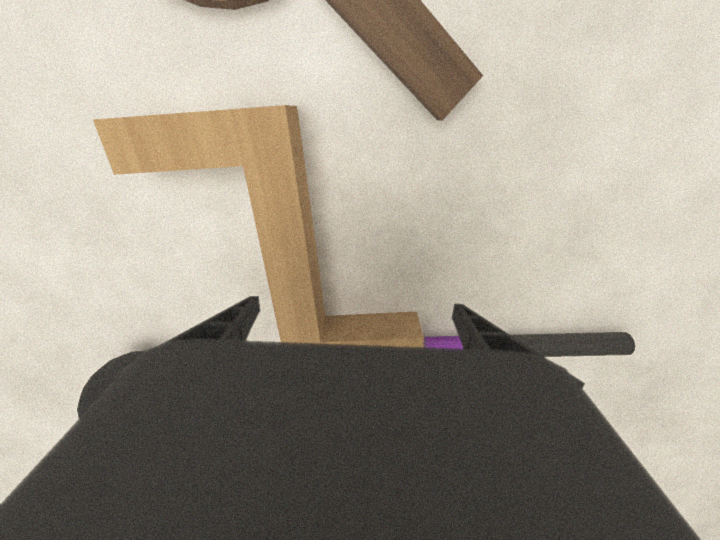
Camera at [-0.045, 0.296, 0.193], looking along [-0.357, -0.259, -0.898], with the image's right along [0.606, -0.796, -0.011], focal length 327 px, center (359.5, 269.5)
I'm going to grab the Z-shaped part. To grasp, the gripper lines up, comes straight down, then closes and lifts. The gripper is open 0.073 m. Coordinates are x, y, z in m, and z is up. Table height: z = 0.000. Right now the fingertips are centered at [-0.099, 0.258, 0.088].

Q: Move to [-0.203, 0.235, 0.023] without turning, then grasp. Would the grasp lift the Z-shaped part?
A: No

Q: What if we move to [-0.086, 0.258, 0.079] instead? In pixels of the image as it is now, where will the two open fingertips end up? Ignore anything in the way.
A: [284, 266] and [472, 274]

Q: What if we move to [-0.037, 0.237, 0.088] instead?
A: [410, 207] and [633, 216]

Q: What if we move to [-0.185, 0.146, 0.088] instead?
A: [359, 510] and [489, 515]

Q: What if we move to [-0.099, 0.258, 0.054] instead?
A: [280, 264] and [435, 270]

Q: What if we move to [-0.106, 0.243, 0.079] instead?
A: [288, 320] and [461, 327]

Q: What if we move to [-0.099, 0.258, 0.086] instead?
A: [261, 300] and [451, 307]

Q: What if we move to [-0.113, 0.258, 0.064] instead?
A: [260, 295] and [419, 301]

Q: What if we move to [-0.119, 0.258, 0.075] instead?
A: [246, 317] and [414, 323]
